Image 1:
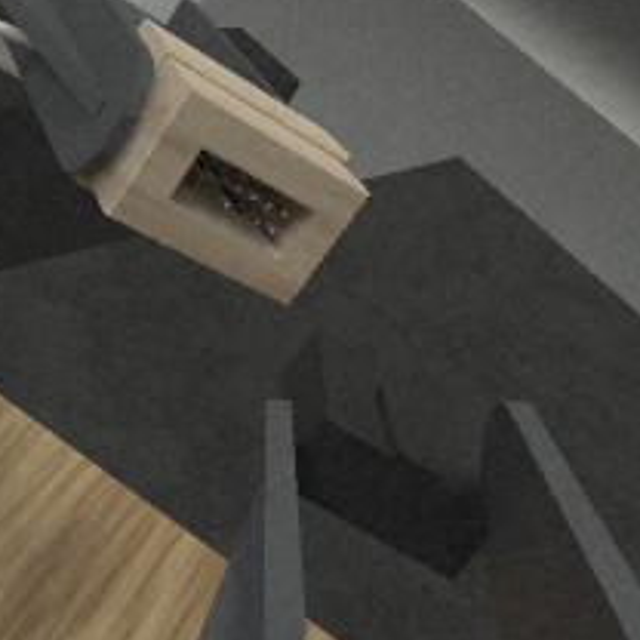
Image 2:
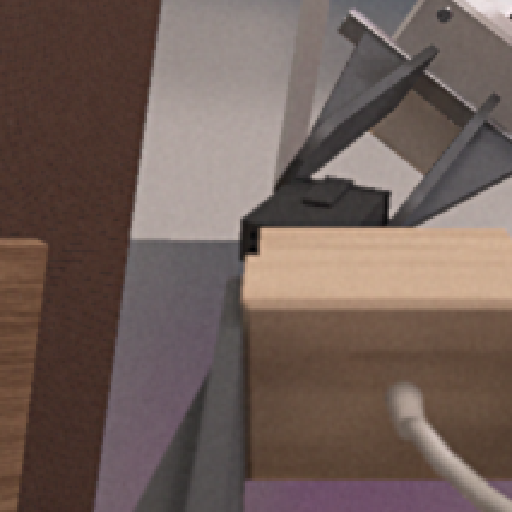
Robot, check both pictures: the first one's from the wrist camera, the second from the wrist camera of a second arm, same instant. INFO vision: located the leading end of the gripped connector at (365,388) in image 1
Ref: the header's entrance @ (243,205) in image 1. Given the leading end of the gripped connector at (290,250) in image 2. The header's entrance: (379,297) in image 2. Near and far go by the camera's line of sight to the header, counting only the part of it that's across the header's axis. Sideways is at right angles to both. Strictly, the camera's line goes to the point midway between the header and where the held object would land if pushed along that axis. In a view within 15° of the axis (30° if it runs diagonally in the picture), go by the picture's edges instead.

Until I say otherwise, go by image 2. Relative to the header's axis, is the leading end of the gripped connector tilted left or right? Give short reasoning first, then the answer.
Leading end at (290,250)
20 mm back along its center line: (325,216)
If it were straight, that would be at (289,212)
The difference has a component of 34.6 px right
At about 4.82 px/mm, that's 34.6 / 4.82 = 7.2 mm
Its tail end leans asin(7.2 / 20) = 21° that way, so its leading end points left
Final answer: Left
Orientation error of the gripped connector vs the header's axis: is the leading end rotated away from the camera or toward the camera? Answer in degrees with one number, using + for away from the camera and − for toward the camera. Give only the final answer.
-4
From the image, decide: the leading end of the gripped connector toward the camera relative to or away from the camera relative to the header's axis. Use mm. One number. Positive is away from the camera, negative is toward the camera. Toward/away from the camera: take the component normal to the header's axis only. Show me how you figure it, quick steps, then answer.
Image 2: leading end at (290,250), header at (379,297)
Image 1: leading end at (365,388), header at (243,205)
Let g be the gap along the axis, d the offset away from image 2's camera, and s the offset to the right in image 2
s ≈ -13.5 mm
In image 2 it looks 12.2 mm out along the axis: 0.45 g - 0.89 d - 0.11 s = 12.2
In image 1 it looks 28.8 mm out along the axis: 0.51 g + 0.23 d - 0.83 s = 28.8
Solving: g = 32.5 mm, d = 4.4 mm
Final answer: 4.4
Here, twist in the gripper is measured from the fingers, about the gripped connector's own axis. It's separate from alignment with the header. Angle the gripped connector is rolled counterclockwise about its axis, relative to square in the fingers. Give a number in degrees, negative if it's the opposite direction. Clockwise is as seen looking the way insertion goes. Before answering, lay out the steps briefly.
Across its leading end, its midline runs from (238,240) to (344,260)
Square in the fingers, that would run from (247,214) to (334,286)
So it's rolled about 32° clockwise
Final answer: -32
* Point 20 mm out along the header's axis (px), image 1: (288,268)
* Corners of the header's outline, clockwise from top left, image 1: (202,147), (314,211), (281,258), (168,199)
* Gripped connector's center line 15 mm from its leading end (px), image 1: (377,439)
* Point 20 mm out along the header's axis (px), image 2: (366,245)
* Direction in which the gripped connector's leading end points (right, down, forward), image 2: [-0.36, 0.32, -0.87]
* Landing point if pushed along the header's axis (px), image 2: (292,334)
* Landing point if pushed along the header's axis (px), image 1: (285,272)
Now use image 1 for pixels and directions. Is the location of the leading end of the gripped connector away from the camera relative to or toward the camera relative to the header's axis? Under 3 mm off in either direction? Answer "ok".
Away
